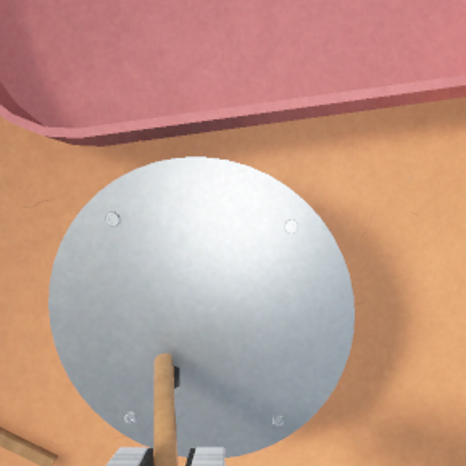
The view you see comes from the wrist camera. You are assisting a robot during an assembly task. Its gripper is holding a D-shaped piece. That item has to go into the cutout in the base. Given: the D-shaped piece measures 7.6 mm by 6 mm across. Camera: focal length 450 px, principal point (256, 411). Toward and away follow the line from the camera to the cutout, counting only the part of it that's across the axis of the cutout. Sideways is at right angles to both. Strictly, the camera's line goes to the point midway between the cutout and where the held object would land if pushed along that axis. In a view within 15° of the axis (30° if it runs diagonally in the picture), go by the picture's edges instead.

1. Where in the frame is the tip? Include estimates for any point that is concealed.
(165, 362)
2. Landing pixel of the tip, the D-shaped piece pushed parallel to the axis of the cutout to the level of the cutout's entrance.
(166, 360)
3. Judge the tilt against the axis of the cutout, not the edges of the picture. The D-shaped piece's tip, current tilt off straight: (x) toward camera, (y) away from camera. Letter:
x
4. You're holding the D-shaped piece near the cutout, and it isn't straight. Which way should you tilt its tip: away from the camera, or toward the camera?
away
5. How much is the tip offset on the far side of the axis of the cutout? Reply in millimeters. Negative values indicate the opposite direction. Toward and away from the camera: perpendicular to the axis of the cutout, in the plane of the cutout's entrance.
-5.2
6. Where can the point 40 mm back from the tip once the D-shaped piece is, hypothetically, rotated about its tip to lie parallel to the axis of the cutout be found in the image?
(142, 415)
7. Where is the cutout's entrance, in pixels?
(171, 377)
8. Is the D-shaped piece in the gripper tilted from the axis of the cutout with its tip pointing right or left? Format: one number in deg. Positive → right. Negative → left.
-14
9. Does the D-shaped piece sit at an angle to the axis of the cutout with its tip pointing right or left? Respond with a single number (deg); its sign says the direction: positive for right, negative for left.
-14
